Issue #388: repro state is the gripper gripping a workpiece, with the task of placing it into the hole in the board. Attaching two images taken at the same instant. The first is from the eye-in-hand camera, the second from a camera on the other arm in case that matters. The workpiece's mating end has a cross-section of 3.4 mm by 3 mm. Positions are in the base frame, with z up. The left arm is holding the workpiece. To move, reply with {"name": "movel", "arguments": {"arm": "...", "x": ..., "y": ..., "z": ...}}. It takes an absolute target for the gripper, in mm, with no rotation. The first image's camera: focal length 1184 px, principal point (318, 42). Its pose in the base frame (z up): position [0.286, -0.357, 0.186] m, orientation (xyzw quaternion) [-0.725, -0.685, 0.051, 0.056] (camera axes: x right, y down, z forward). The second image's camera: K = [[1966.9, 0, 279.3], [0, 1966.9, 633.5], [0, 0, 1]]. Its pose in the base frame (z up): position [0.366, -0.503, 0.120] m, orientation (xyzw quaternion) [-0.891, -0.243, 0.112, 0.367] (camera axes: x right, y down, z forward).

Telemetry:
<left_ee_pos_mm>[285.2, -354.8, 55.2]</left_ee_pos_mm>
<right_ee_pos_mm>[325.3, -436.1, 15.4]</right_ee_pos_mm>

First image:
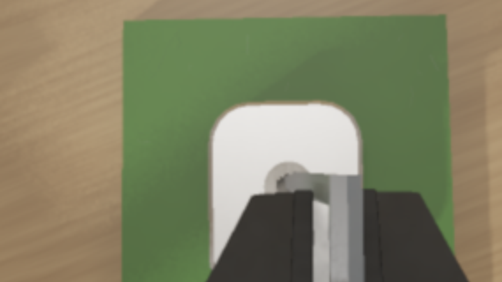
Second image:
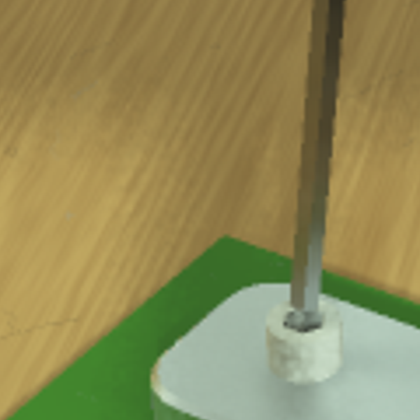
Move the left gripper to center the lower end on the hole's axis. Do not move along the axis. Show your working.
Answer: Now at [285.2, -354.8, 55.2]
Move by [0.5, -0.9, 0.0]
x: 285.2 + 0.5 = 285.7
y: -354.8 - 0.9 = -355.7
z: 55.2 + 0.0 = 55.2
=> {"name": "movel", "arguments": {"arm": "left", "x": 285.7, "y": -355.7, "z": 55.2}}
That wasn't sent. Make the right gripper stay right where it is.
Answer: {"name": "movel", "arguments": {"arm": "right", "x": 325.3, "y": -436.1, "z": 15.4}}
